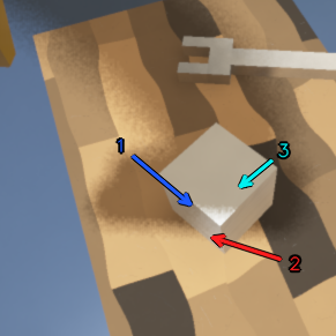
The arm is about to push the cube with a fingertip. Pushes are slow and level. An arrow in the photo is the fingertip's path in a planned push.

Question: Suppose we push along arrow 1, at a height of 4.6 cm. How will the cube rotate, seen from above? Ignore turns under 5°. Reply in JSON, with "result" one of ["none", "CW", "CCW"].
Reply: {"result": "CCW"}
